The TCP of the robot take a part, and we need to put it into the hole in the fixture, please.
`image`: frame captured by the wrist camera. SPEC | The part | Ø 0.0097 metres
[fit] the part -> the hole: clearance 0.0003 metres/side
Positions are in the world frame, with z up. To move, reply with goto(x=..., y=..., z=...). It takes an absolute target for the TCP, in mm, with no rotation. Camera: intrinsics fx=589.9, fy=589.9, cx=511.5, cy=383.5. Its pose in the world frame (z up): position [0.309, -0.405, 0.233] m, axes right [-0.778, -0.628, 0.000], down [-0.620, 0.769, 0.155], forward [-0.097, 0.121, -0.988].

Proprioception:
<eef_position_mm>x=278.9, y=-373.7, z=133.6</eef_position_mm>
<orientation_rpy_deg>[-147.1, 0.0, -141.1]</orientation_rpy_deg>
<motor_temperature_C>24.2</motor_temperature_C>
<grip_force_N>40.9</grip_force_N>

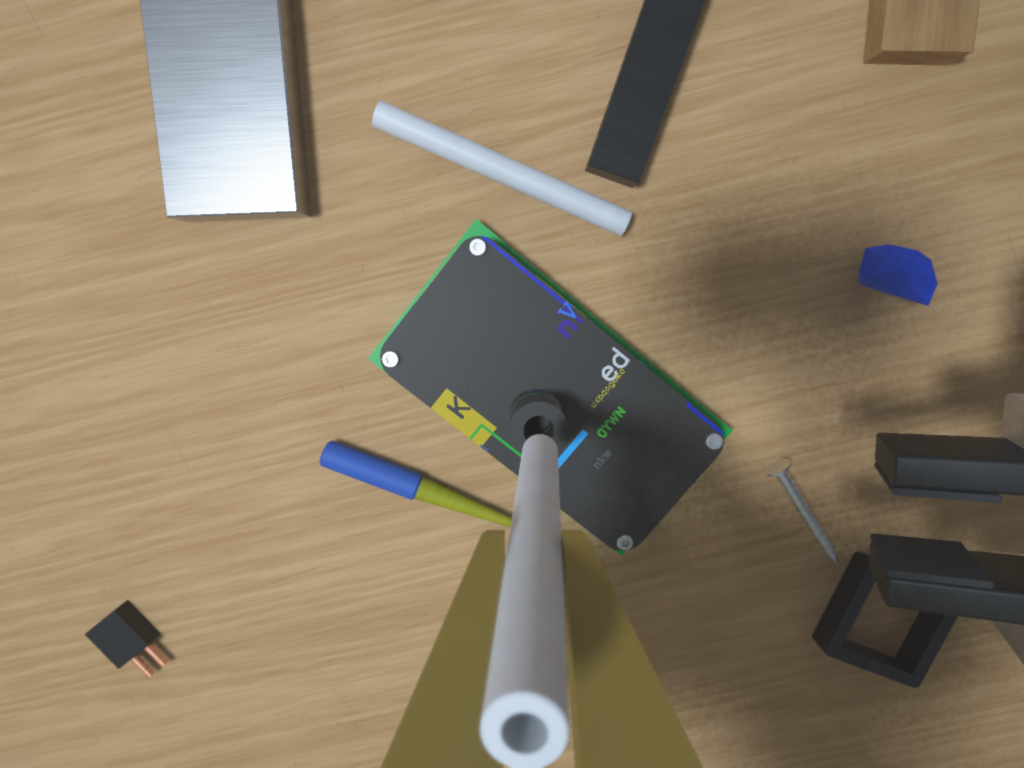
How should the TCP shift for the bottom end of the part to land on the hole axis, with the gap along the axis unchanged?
goto(x=277.0, y=-373.0, z=133.6)

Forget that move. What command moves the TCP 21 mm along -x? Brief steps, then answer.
Now at x=278.9, y=-373.7, z=133.6
Move by x=-21.0, y=0.0, z=0.0
x: 278.9 - 21.0 = 257.9
y: -373.7 + 0.0 = -373.7
z: 133.6 + 0.0 = 133.6
So: goto(x=257.9, y=-373.7, z=133.6)
